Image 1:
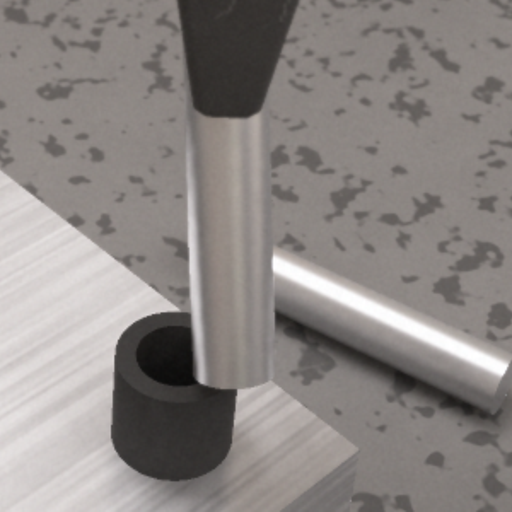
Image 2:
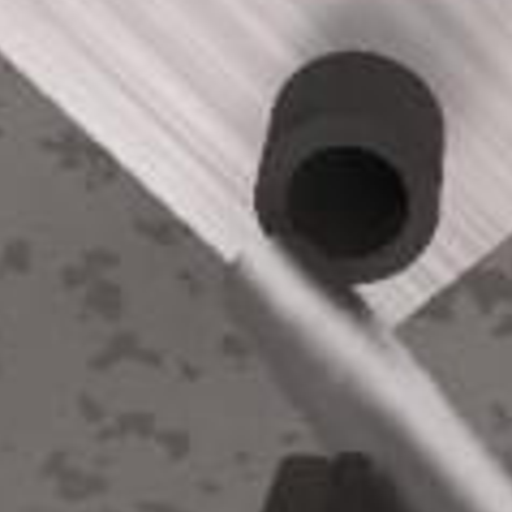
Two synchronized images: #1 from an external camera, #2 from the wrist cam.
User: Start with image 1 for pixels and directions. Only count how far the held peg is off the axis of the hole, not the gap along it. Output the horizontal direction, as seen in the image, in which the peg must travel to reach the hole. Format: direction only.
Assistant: left

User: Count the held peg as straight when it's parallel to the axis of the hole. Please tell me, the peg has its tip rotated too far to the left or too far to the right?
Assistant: Too far to the right.

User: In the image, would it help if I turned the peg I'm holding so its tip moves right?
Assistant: No

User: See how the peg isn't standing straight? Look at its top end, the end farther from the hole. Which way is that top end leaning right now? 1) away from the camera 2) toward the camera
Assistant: 1

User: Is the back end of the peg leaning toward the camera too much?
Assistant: No

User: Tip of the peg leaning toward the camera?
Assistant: Yes

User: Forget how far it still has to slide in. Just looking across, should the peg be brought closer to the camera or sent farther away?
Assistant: farther away
